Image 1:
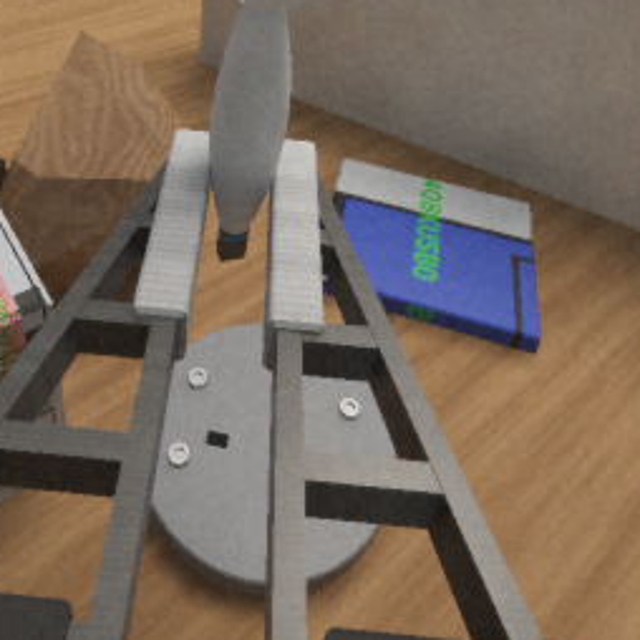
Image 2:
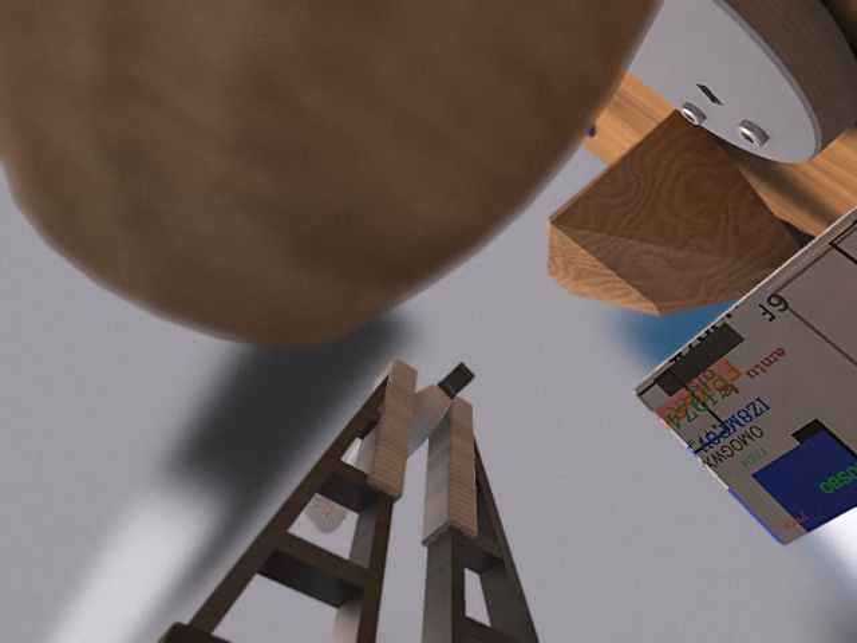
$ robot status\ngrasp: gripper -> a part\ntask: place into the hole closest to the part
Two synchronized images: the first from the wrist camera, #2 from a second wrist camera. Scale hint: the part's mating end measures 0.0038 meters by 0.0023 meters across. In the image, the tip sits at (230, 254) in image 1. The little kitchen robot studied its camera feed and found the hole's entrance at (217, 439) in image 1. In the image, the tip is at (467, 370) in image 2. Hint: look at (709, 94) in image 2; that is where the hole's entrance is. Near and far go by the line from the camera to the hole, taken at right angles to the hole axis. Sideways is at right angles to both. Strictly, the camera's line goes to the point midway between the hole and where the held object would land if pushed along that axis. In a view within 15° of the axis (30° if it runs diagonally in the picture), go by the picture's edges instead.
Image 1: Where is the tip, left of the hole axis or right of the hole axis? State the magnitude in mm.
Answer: left, 0.7 mm
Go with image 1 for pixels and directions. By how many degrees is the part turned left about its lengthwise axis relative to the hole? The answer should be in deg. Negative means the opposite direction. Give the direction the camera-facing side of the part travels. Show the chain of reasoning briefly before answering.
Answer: Across its tip, its midline runs from (218, 256) to (242, 252)
Matched to the hole, that would run from (217, 252) to (243, 257)
So it's rolled about 28° right
Answer: -28
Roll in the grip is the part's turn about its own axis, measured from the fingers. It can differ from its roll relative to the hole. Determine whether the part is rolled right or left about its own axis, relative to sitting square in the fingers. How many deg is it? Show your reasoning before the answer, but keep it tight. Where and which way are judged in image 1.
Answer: Across its tip, its midline runs from (218, 256) to (242, 252)
Square in the fingers, that would run from (217, 253) to (243, 256)
So it's rolled about 22° right
Answer: right, 22°
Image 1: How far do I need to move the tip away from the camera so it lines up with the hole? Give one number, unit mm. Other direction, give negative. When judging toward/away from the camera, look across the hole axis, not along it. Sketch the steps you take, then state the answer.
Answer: Image 1: tip at (230, 254), hole at (217, 439)
Image 2: tip at (467, 370), hole at (709, 94)
Let g be the gap along the axis, d the offset away from image 1's camera, and s the offset to the right in image 1
s ≈ -0.7 mm
In image 1 it looks 23.4 mm out along the axis: 0.49 g + 0.87 d = 23.4
In image 2 it looks 54.0 mm out along the axis: 0.98 g + 0.2 d - 0.08 s = 54.0
Solving: g = 56.0 mm, d = -4.6 mm
Answer: +4.6
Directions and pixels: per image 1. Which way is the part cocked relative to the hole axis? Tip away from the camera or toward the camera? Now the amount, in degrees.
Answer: toward, 3°
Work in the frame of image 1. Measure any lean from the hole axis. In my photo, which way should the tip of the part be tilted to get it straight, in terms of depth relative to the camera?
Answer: Away from the camera
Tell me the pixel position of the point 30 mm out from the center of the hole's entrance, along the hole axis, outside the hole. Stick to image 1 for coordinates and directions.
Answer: (226, 342)
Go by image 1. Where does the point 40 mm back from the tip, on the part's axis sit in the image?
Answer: (264, 6)
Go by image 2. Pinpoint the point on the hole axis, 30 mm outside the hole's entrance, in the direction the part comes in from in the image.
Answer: (559, 254)
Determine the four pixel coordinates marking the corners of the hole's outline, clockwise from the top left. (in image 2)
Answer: (695, 83), (705, 85), (724, 105), (713, 102)
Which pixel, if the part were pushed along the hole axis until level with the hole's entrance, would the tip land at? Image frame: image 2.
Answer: (727, 100)
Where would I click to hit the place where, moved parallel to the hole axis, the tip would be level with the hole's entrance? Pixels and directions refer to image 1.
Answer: (211, 461)
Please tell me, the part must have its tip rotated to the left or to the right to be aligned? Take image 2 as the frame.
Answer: To the left.
